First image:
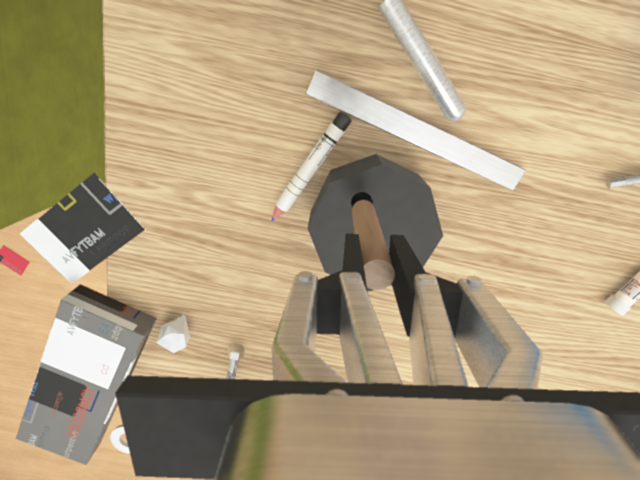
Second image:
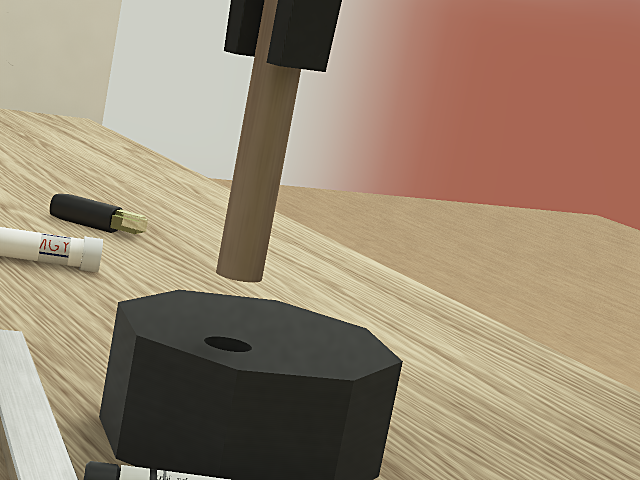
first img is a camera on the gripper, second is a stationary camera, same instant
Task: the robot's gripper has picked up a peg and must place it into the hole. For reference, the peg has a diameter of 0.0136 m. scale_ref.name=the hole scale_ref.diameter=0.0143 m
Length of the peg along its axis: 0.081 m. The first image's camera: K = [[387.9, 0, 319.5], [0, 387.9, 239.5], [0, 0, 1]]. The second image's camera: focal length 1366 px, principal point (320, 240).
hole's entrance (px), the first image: (361, 202)
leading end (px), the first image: (363, 211)
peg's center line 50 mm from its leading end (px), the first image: (370, 244)
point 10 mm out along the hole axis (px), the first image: (362, 207)
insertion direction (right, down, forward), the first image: [0.03, -0.38, 0.92]
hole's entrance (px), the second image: (228, 344)
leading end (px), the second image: (239, 275)
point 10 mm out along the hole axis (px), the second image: (234, 311)
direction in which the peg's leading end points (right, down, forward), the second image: [-0.19, 0.96, 0.18]
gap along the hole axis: 21.0 mm
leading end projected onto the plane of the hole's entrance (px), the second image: (226, 345)
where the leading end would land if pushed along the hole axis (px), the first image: (360, 201)
